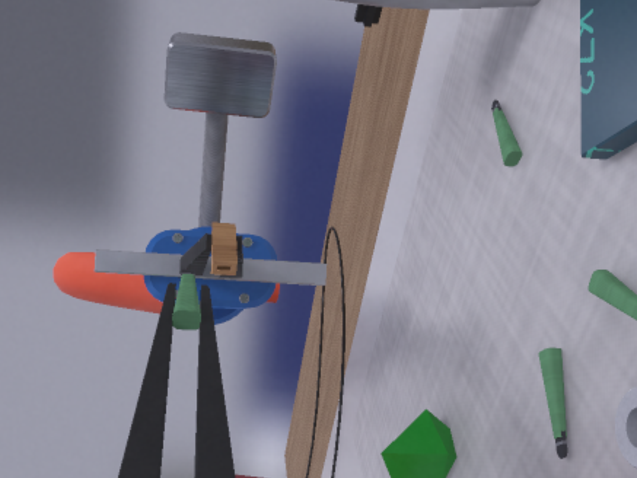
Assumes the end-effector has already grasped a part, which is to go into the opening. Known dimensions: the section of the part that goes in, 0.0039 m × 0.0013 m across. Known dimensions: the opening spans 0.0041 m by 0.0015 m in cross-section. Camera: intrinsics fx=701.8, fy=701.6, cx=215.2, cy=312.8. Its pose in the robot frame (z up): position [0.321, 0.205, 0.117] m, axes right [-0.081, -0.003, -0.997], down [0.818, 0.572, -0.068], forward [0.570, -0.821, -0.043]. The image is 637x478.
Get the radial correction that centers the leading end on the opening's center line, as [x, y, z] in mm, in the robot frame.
[4.5, 0.0, -10.8]
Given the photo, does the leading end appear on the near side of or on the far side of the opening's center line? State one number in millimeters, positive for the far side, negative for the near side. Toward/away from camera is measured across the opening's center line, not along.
-5.1
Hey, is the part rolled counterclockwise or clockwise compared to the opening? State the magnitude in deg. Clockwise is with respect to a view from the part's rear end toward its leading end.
Can't tell exactly from this view: somewhere between 15° clockwise and 17° counterclockwise. I'd look again from closer, or from another side.
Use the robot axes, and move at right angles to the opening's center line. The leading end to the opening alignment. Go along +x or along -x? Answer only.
+x
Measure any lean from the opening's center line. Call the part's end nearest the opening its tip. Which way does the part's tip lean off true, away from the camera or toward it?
Away
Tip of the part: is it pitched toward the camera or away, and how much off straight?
Away, 10°
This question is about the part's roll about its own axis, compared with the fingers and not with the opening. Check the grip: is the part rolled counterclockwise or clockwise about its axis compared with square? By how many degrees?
Hard to tell from this view: somewhere between 7° clockwise and 25° counterclockwise. I'd look again from closer, or from another side.
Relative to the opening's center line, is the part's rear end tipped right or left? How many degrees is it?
1° right
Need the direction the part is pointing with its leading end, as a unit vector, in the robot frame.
[0.17, -0.99, 0.01]
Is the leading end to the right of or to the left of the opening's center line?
left
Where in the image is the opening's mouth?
(224, 268)
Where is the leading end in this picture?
(188, 270)
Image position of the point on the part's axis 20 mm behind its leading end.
(187, 298)
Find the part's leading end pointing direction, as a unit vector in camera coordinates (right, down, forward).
[-0.02, -0.43, 0.90]
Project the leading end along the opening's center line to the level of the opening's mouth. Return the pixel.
(189, 253)
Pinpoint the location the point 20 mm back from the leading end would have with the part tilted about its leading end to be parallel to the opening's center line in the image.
(185, 309)
